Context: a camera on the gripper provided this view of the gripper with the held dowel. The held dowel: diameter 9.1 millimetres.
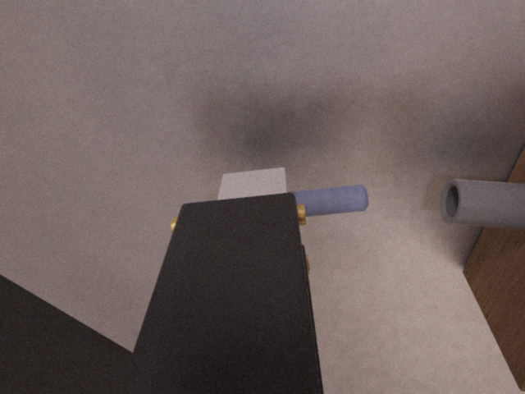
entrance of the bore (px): [449, 201]
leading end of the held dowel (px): [366, 197]
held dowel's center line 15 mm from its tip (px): [321, 201]
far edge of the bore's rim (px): [442, 200]
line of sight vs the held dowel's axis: 78 deg
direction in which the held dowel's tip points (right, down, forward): [0.99, -0.10, -0.08]
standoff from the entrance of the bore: 27.9 mm
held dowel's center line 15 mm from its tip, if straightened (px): [321, 194]
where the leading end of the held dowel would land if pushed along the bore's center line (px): [450, 203]
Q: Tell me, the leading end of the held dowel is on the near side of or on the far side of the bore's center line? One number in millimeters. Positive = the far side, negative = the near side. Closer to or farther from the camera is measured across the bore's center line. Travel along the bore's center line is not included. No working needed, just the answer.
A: -0.9
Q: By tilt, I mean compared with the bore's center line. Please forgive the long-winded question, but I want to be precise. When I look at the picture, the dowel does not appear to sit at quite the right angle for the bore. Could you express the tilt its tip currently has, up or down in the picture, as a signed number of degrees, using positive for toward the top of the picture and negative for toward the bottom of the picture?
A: +10°
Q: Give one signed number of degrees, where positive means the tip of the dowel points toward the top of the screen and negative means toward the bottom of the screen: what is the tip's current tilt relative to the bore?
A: 10
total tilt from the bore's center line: 10 deg
